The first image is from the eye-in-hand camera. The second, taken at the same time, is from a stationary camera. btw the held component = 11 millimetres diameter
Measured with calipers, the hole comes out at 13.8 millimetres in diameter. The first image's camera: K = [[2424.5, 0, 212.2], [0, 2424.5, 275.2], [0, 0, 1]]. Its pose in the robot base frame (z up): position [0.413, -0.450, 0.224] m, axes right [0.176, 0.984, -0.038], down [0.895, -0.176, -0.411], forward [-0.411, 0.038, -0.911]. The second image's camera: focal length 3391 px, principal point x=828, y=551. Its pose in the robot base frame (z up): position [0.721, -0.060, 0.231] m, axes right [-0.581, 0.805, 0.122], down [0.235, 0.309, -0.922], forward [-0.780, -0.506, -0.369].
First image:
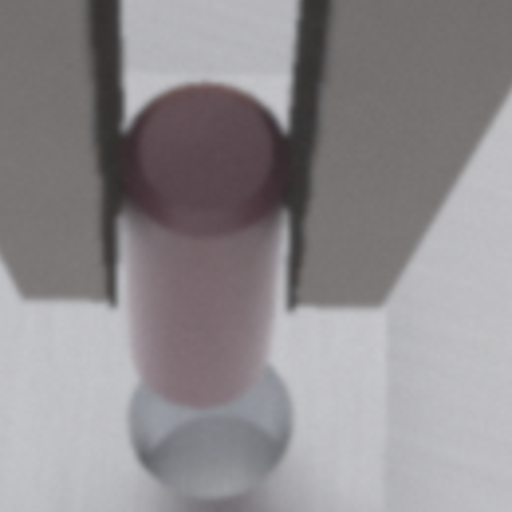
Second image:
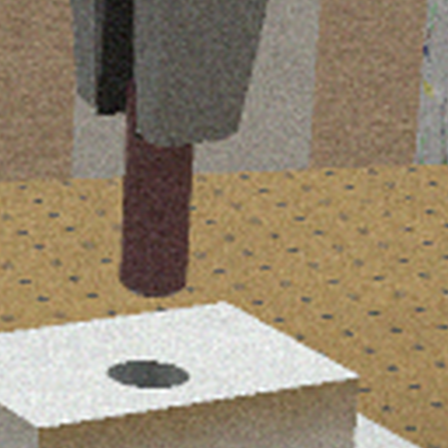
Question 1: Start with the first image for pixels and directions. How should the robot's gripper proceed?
Swing the held component's rear end 2.8° left and 2.8° to the far side, pivoting on its tip. Then push it straight in.

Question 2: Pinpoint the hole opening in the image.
x=210, y=418

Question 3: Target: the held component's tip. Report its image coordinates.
x=200, y=346

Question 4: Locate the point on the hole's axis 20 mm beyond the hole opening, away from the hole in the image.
x=200, y=323

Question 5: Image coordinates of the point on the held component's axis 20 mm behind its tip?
x=202, y=247

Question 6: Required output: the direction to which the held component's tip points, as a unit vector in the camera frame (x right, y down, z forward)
[-0.01, 0.37, 0.93]

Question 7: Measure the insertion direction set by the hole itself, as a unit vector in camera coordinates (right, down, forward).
[0.04, 0.41, 0.91]

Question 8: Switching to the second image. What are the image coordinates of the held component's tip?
x=153, y=288

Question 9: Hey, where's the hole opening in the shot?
x=148, y=374

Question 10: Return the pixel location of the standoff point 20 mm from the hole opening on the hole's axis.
x=154, y=259

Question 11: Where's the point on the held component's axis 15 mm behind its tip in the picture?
x=156, y=202

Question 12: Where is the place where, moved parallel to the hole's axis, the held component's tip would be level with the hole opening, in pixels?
x=148, y=373

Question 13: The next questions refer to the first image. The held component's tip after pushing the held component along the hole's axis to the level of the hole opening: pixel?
x=207, y=416

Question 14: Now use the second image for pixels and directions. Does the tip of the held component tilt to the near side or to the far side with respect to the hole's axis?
Far side

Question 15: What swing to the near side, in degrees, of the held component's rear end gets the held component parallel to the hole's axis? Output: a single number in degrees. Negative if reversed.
-3.9
